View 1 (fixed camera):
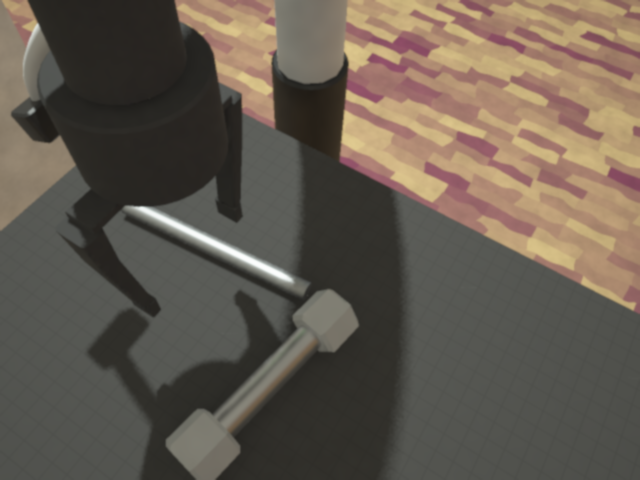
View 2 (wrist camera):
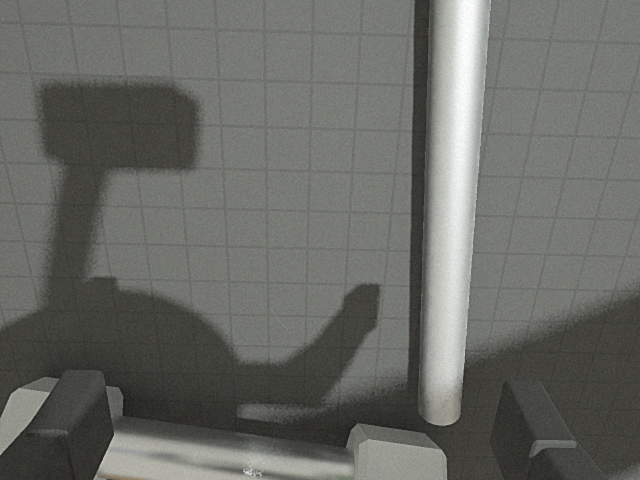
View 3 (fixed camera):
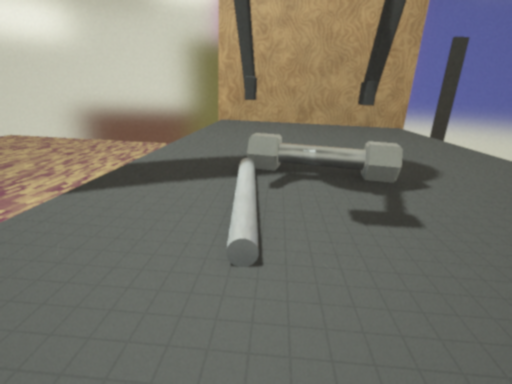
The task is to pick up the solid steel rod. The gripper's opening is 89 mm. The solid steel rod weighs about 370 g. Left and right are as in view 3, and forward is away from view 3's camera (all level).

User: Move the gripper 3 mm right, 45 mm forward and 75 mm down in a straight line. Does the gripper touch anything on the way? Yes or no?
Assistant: Yes
